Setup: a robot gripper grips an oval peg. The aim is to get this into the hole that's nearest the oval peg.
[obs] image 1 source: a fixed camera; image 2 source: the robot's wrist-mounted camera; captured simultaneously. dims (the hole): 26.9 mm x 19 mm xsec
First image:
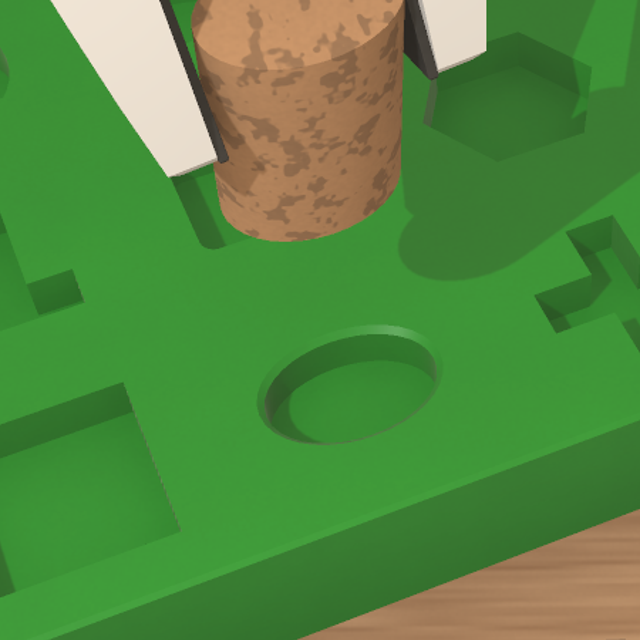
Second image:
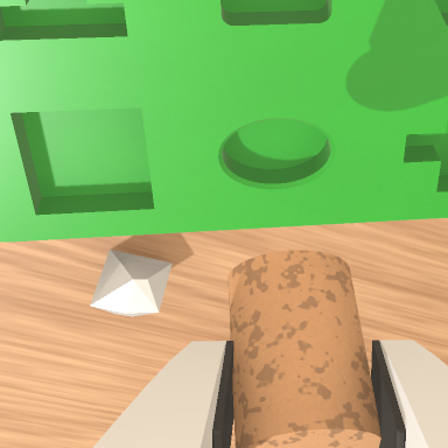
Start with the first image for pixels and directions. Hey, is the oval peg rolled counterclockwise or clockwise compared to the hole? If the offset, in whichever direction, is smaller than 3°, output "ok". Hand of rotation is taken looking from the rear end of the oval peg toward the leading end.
ok

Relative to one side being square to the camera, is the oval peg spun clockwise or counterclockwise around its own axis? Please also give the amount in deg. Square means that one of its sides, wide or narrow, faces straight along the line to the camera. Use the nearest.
18° counterclockwise

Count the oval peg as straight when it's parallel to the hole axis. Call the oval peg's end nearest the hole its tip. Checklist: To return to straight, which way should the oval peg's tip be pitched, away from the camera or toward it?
The tip should be pitched 12° toward the camera.

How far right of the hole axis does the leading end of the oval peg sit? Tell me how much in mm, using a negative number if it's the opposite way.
-1.0
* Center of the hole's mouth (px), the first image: (350, 383)
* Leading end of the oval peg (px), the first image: (310, 183)
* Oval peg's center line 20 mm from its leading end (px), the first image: (304, 86)
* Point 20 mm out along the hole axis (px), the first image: (336, 295)
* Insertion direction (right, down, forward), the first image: [0.05, 0.53, 0.85]
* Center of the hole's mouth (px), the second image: (277, 154)
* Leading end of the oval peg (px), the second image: (289, 275)
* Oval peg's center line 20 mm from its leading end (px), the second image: (300, 369)
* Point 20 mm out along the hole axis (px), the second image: (284, 203)
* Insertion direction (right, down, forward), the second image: [-0.10, -0.56, 0.82]
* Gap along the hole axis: 42.8 mm
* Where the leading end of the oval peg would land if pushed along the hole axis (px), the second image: (272, 155)
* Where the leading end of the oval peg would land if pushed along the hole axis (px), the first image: (343, 387)

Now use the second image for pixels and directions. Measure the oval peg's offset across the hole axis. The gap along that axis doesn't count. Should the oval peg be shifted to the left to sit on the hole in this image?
No

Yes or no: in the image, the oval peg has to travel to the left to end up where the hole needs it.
No
